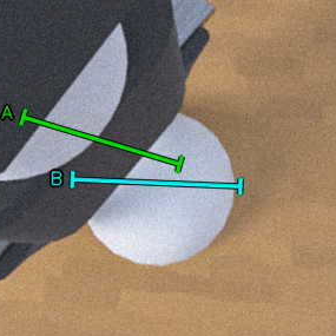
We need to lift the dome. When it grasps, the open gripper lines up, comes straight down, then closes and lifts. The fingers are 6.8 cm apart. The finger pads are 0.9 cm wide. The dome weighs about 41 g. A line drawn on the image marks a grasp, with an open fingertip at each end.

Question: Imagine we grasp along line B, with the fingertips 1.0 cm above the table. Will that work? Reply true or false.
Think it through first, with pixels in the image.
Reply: Open fingertips: (72, 179) and (240, 186)
Way in: clear.
The fingers overlap it by 2.2 cm from their tips.
Width at the pads: 6.0 cm
Once gripped, the pads press on it about 20° from head-on.
Weight: about 41 g
Center of mass: (155, 183), 0.1 cm horizontally from the middle of where it's gripped
The pads can hold that.
Answer: true
